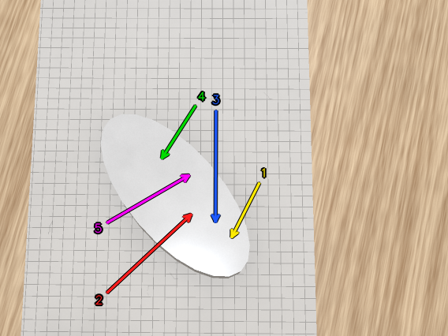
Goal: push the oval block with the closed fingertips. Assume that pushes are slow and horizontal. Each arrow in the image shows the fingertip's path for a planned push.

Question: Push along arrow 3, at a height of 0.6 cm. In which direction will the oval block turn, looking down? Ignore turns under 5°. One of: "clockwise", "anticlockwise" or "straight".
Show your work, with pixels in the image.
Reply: The push goes from (216, 111) to (215, 221).
In the image, it goes mostly down.
The center of mass is at (174, 195).
The push's line passes right of the center of mass.
Pushing down, right of the center of mass, turns it clockwise.
Answer: clockwise
